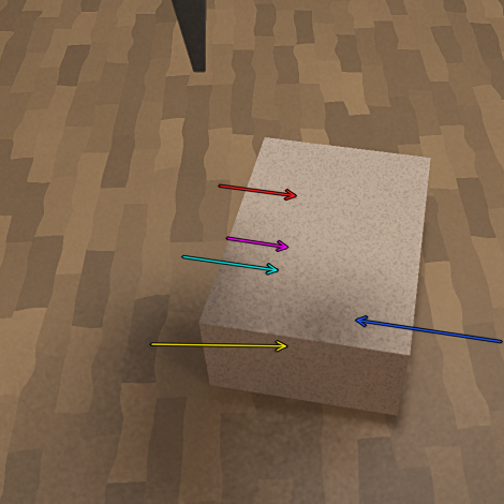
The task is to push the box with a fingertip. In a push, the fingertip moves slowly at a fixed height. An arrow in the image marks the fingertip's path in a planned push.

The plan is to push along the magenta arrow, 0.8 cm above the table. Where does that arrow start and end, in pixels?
From [227, 238] to [286, 247]

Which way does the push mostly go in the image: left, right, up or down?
right

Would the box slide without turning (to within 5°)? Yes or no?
No
